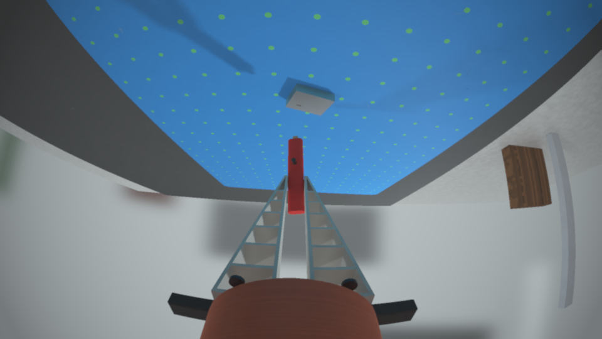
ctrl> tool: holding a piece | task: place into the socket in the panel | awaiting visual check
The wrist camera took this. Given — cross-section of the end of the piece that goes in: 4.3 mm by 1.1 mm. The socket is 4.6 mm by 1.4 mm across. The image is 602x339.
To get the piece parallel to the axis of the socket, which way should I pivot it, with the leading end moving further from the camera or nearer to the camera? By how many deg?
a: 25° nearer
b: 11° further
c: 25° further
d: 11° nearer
d
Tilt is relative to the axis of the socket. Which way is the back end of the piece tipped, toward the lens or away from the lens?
Toward the lens
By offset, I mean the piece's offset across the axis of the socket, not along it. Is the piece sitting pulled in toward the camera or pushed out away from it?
Pushed out away from the camera, 3.6 mm.
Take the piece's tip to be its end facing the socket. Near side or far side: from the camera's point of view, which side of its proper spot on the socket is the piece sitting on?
Far side
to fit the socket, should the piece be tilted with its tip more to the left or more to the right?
right
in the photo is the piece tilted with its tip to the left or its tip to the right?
left
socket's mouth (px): [298, 105]
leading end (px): [295, 136]
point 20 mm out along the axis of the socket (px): [297, 124]
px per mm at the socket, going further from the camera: 0.6
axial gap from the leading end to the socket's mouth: 29.8 mm
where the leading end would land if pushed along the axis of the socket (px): [297, 107]
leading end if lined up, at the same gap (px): [296, 134]
